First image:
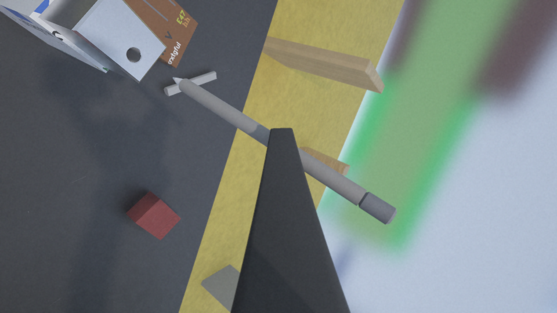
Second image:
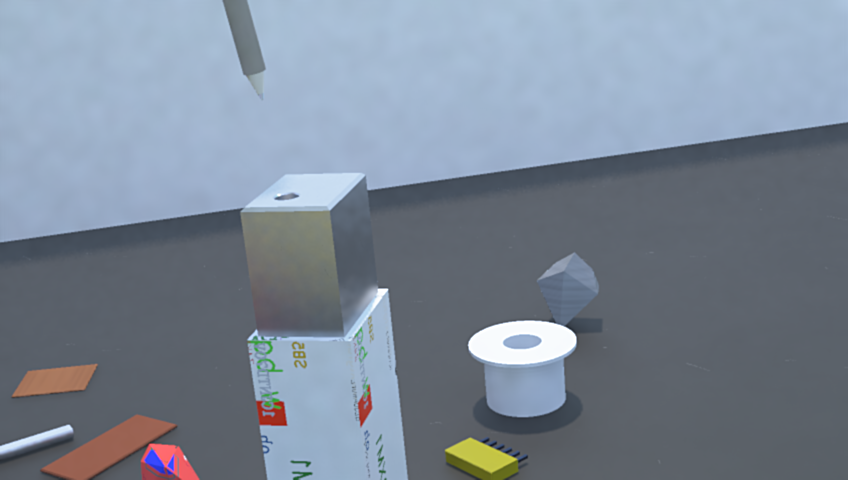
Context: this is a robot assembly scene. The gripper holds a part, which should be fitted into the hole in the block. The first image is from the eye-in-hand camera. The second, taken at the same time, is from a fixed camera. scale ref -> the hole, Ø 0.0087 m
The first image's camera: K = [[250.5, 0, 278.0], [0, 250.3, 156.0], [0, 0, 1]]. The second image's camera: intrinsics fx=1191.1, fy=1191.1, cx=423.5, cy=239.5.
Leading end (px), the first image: [173, 77]
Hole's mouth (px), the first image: [134, 55]
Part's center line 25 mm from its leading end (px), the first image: [202, 96]
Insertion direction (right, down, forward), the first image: [-0.80, -0.40, 0.45]
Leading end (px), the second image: [262, 99]
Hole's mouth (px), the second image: [286, 196]
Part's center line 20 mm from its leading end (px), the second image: [246, 41]
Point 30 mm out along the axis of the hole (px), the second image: [275, 110]
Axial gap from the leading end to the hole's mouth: 35 mm
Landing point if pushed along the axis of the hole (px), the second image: [275, 201]
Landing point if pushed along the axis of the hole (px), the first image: [139, 63]

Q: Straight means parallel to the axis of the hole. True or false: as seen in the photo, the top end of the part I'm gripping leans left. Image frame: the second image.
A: True

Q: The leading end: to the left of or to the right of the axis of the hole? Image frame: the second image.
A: Left

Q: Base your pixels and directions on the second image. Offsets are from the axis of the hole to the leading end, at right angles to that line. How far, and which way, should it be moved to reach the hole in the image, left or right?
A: 4 mm right

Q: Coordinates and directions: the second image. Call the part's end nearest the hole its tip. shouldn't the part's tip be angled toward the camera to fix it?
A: yes

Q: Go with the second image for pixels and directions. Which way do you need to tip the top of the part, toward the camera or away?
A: away

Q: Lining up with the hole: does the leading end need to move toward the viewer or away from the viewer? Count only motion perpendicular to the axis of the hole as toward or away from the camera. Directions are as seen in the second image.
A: Away

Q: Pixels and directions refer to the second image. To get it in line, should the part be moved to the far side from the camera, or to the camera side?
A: To the far side from the camera, 4 mm.

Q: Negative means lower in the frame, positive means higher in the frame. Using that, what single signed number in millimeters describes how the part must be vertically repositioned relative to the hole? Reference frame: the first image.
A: +4 mm

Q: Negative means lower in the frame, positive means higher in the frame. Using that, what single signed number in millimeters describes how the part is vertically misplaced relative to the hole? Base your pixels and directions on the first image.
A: -4 mm
